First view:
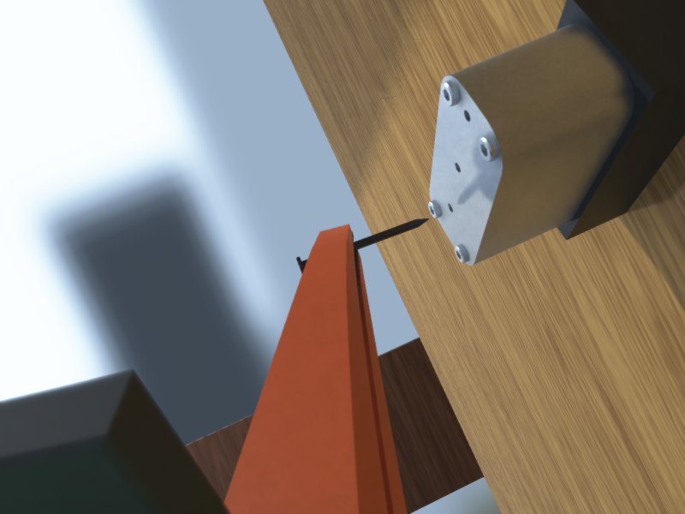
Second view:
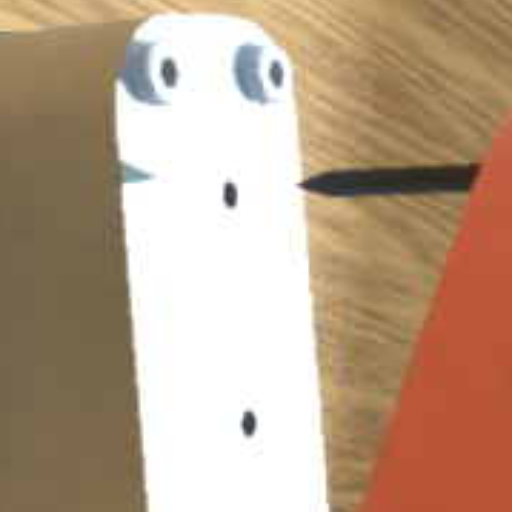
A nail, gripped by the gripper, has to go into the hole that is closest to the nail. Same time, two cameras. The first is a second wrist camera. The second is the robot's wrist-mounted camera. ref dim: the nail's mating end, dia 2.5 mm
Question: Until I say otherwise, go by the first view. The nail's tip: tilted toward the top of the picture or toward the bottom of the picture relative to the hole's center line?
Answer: Down
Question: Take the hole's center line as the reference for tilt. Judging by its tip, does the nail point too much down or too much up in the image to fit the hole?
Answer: down
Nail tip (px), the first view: (428, 218)
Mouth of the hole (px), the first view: (450, 207)
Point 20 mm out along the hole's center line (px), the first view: (388, 234)
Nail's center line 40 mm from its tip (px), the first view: (300, 266)
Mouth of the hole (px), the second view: (230, 194)
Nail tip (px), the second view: (294, 185)
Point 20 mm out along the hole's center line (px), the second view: (420, 180)
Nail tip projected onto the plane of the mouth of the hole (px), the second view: (228, 190)
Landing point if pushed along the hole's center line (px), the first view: (450, 209)
